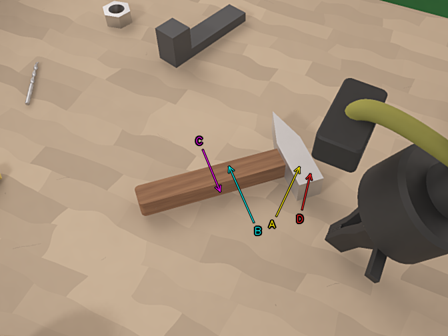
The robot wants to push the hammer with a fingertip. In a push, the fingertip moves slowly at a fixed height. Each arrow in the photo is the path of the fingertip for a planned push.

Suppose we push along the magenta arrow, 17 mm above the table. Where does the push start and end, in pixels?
From (202, 149) to (220, 191)

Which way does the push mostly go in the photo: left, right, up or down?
down

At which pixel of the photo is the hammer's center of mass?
(286, 161)

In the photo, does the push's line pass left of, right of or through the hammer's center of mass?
Left of it

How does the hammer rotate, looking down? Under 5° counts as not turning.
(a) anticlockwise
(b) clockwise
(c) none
a
